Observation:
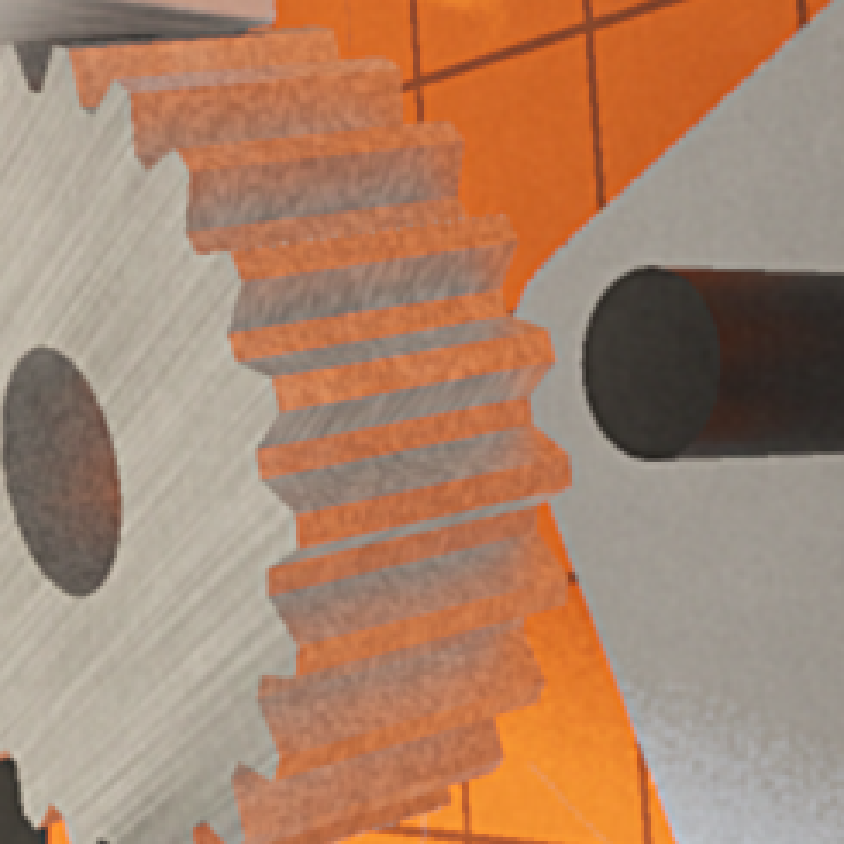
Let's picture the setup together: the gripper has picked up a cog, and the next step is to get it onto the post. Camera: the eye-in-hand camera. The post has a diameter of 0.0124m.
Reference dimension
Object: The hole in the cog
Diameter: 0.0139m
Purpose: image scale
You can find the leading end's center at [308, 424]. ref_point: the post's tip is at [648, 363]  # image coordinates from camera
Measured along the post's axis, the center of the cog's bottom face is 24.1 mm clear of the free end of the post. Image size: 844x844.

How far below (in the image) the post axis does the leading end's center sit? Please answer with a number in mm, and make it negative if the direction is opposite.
3.4
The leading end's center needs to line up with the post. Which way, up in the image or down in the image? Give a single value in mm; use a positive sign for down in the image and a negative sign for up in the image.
-3.4
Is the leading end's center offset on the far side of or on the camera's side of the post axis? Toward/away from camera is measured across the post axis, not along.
far side
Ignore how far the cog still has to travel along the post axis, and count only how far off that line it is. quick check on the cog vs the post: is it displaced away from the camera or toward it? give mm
away from the camera, 3.5 mm
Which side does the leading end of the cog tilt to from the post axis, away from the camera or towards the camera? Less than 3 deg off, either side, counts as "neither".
neither
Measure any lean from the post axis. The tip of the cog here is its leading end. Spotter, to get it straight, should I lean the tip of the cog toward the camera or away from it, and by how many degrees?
Away from the camera, 2°
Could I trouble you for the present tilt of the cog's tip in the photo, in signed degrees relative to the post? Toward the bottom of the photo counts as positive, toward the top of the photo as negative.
-8°
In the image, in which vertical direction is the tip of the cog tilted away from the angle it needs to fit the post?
Up
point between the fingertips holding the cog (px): [199, 451]
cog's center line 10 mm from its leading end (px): [161, 452]
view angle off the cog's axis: 57 deg
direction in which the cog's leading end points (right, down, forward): [0.83, -0.14, 0.53]
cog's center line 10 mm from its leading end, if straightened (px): [163, 427]
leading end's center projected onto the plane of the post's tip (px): [610, 417]
